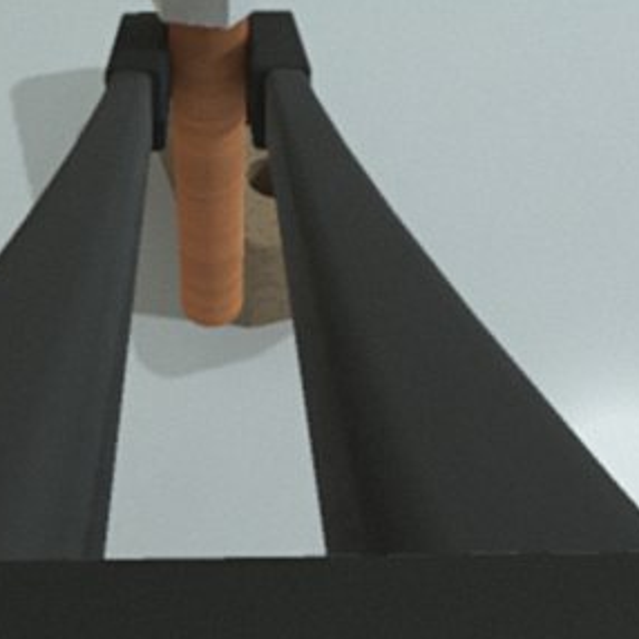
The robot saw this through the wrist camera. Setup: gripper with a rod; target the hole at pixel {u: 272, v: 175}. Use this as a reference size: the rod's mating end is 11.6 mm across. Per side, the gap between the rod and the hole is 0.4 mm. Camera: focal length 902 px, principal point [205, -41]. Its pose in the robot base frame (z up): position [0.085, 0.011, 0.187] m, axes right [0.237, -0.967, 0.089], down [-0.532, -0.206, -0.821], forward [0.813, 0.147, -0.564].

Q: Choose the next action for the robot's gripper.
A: Tilt the rod's top 6° right, pivoting on its tip. Move the rod 8 mm right and 42 mm away from the camera. Then push it straight in.

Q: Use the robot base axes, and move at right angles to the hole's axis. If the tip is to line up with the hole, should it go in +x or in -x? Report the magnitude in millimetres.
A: 42 mm +x

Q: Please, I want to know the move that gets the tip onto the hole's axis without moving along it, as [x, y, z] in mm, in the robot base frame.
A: [42.2, -5.3, 0.0]

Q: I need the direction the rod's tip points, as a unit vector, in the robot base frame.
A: [0.02, -0.10, -0.99]
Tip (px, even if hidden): [211, 304]
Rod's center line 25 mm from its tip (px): [210, 216]
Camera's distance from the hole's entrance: 21.5 cm
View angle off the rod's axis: 35°
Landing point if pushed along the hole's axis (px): [208, 326]
